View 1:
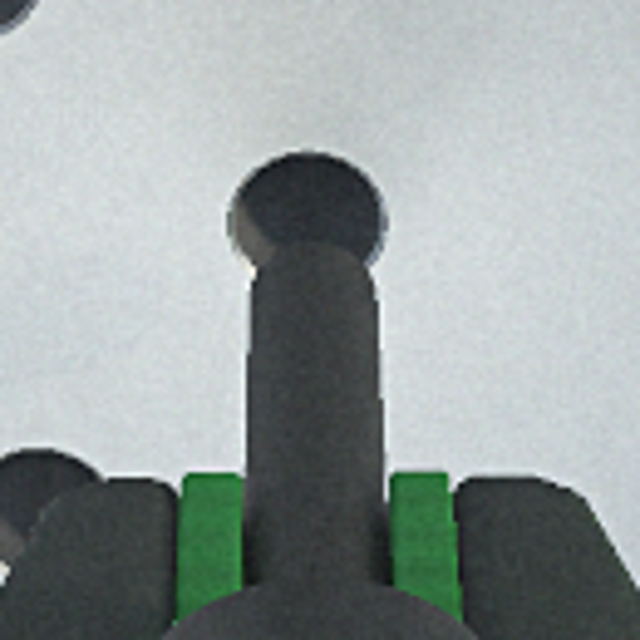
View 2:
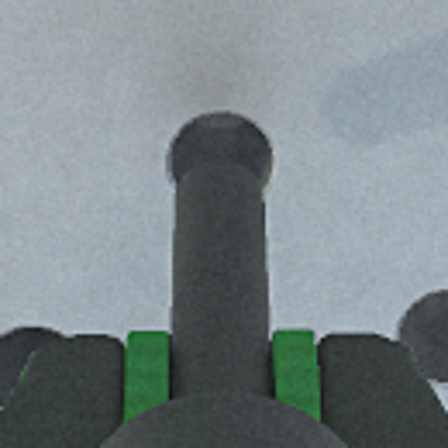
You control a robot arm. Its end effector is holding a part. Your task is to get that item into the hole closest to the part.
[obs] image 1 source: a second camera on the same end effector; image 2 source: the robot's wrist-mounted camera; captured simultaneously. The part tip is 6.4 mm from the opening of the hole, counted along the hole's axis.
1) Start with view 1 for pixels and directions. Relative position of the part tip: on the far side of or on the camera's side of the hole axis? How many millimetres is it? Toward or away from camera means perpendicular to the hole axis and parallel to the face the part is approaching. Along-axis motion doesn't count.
0.3 mm to the far side
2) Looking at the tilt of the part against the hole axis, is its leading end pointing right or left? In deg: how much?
0°
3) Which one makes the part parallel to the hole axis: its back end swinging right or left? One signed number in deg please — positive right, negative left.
0
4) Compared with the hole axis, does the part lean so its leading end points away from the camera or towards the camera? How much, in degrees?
2° away
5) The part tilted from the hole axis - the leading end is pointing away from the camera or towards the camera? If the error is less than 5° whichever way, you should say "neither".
neither
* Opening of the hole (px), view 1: [307, 224]
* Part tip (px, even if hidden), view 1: [313, 295]
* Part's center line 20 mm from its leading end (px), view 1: [316, 511]
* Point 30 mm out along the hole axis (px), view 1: [311, 569]
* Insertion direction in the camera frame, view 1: [-0.01, -0.44, 0.90]
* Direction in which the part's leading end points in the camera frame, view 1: [0.00, -0.41, 0.91]
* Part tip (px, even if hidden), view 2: [219, 197]
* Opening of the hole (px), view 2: [221, 163]
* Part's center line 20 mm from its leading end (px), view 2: [221, 347]
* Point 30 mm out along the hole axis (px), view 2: [225, 367]
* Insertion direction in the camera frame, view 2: [0.00, -0.37, 0.93]
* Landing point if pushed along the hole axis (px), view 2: [218, 159]
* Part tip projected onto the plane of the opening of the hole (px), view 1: [312, 230]
